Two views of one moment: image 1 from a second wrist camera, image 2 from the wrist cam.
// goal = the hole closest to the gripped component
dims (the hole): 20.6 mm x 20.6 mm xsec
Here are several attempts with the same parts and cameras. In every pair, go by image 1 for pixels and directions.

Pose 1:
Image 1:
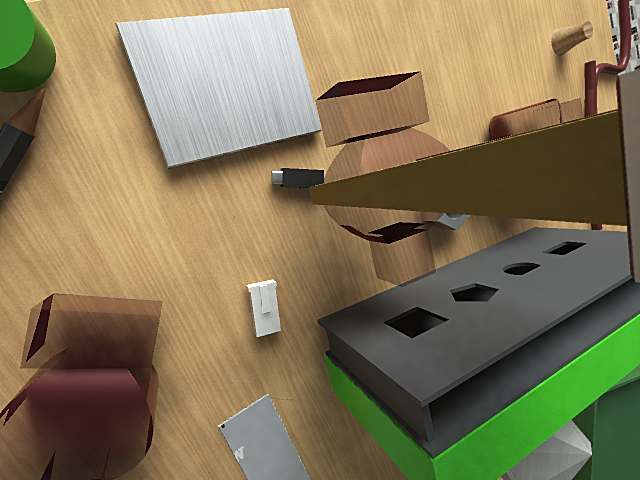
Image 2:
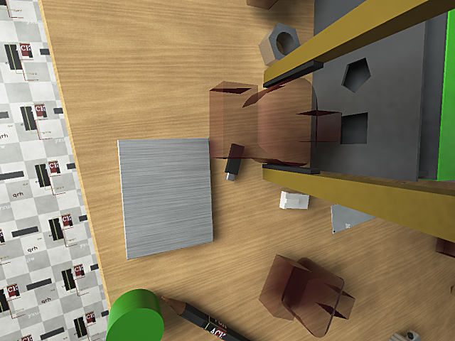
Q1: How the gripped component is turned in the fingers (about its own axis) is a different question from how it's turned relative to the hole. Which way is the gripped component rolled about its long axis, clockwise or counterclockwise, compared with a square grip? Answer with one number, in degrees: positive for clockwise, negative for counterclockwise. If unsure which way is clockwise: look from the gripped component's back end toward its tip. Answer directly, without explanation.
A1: 0
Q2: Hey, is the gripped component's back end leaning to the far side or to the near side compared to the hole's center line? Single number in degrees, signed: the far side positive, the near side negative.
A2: 0
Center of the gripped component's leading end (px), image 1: (405, 276)
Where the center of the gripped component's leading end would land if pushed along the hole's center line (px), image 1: (414, 321)

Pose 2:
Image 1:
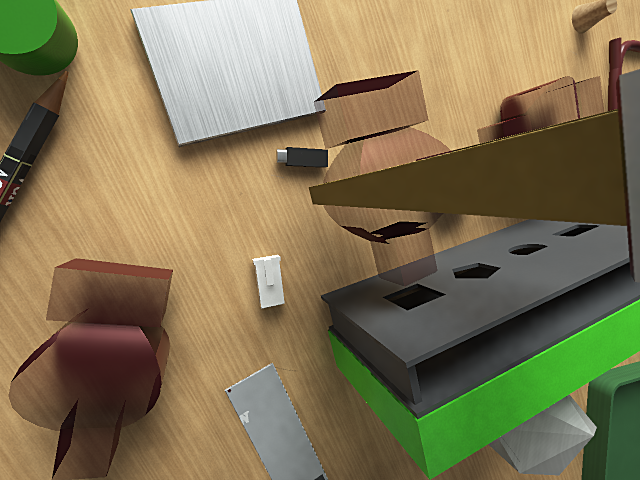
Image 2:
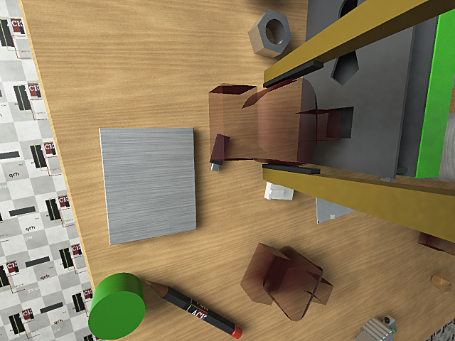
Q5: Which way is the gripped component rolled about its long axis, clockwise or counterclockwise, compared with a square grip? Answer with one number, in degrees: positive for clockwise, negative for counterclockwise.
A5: 0
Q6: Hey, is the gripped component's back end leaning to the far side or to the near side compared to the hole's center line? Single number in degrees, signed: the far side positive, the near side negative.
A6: -1
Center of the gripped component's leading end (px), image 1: (407, 275)
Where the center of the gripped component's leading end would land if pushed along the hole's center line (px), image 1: (412, 300)

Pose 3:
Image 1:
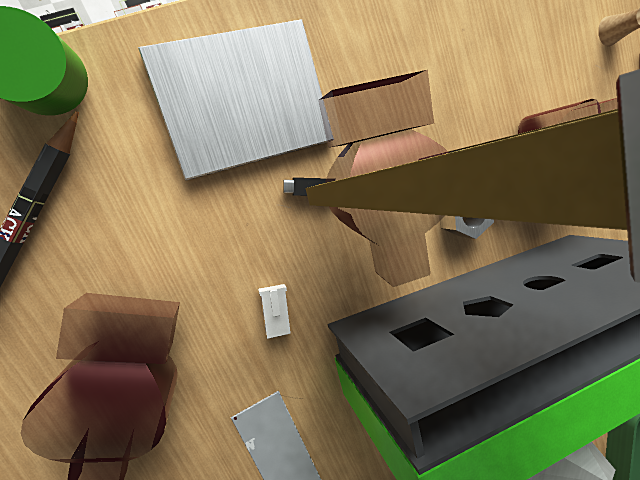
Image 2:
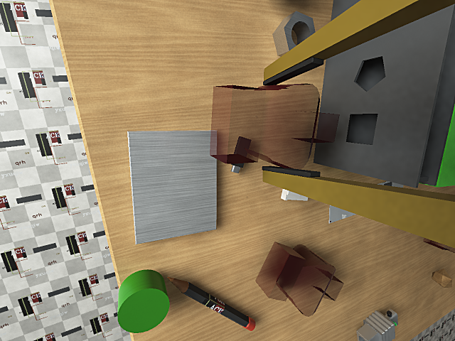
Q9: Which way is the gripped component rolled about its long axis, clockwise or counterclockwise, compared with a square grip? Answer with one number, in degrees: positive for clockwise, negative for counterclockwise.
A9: 12
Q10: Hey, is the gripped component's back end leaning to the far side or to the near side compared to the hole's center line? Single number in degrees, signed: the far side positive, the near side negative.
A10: -5
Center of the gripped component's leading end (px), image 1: (401, 274)
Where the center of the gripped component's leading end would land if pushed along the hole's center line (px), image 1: (412, 328)

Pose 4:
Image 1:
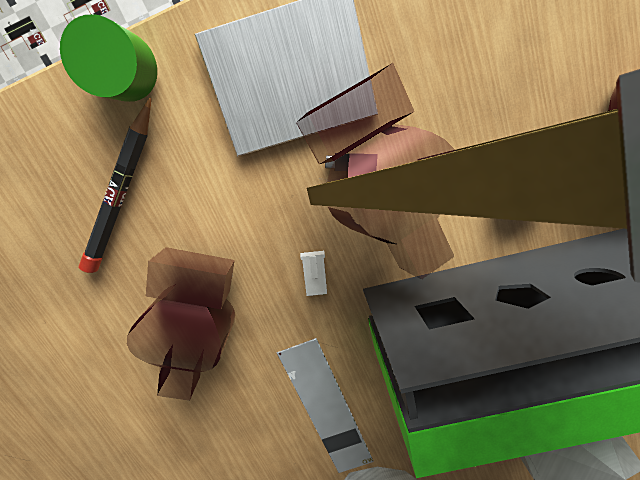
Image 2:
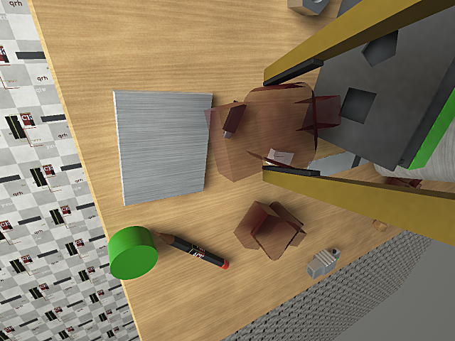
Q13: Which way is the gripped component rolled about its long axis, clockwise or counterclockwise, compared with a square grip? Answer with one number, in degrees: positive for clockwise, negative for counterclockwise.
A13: 10
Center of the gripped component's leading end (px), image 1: (426, 263)
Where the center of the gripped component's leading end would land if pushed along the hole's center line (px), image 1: (433, 313)

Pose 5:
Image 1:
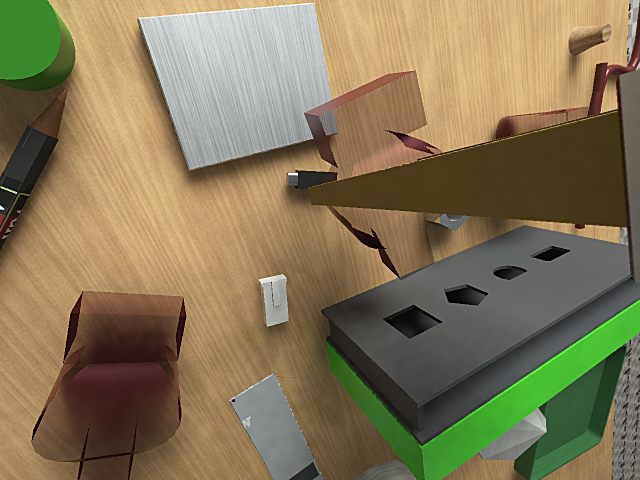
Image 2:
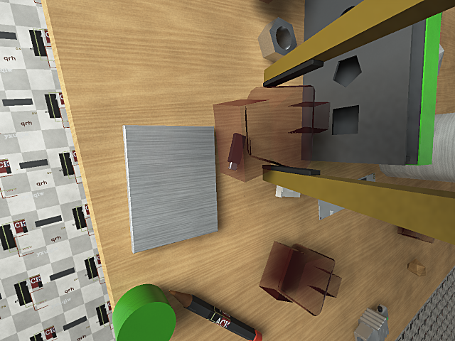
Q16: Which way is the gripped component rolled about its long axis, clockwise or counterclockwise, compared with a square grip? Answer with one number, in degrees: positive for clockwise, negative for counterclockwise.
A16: 10
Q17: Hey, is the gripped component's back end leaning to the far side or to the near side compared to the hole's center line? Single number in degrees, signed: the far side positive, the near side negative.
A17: -13
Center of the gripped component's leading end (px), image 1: (407, 263)
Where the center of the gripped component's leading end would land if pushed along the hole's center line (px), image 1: (412, 317)

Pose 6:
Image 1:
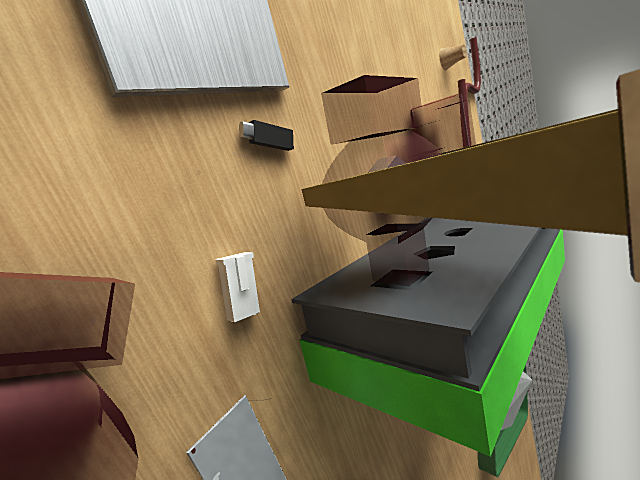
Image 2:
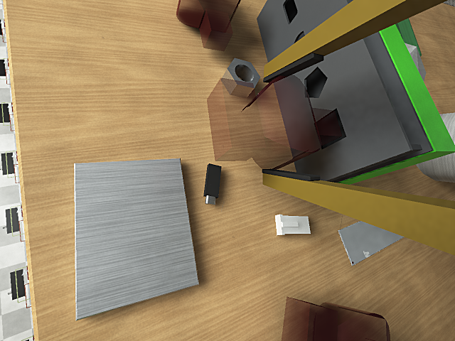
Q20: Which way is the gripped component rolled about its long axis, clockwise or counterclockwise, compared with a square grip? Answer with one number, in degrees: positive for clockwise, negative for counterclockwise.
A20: -21
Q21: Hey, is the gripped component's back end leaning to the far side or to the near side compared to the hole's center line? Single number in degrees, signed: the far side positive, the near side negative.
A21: -1
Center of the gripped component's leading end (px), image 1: (401, 276)
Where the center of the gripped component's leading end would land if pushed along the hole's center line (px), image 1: (401, 278)
